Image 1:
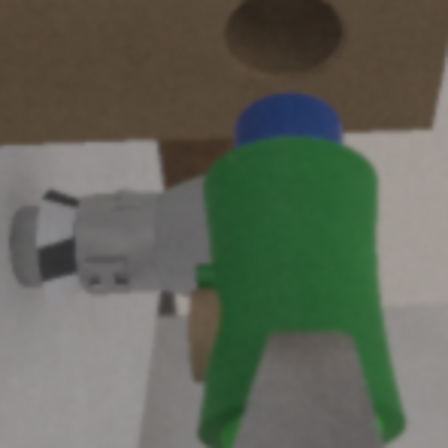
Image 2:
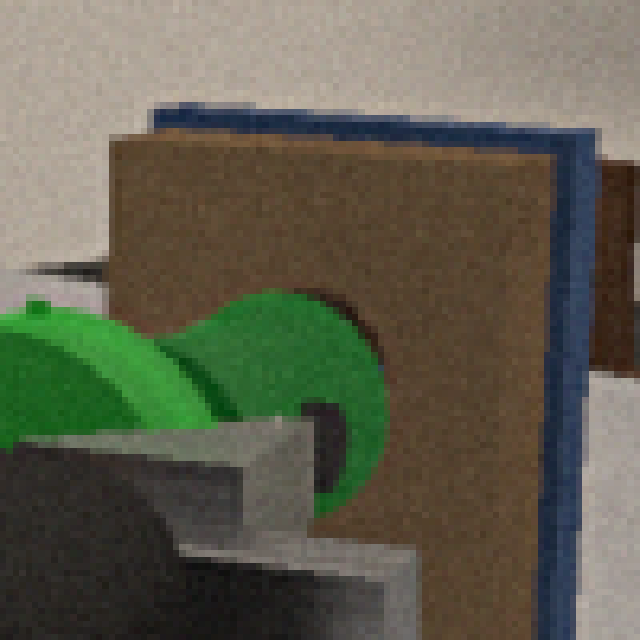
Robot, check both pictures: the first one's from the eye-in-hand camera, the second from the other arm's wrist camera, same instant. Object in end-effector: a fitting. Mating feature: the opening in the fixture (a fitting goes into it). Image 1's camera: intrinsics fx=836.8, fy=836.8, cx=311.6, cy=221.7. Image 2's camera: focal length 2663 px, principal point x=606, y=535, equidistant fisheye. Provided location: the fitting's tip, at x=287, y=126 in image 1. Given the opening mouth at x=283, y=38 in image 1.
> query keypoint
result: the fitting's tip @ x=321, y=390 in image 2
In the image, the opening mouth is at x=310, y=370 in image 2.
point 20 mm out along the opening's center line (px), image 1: x=289, y=156
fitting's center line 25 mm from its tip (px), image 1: x=295, y=289
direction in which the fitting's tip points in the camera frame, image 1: [-0.05, -0.85, 0.53]
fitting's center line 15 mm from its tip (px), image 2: x=262, y=415
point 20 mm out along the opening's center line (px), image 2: x=232, y=401
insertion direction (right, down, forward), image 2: [0.28, -0.21, 0.94]
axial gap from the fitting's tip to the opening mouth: 10.7 mm
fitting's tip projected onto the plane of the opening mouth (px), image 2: x=360, y=374
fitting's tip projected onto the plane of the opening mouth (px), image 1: x=285, y=67
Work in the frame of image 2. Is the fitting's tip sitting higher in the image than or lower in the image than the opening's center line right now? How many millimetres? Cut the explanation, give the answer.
lower, 2.4 mm
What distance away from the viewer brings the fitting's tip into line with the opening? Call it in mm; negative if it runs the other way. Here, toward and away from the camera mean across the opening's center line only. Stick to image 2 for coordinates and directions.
5.2
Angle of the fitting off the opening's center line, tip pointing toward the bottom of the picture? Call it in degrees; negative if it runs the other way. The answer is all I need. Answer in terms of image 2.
0
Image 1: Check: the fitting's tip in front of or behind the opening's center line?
behind
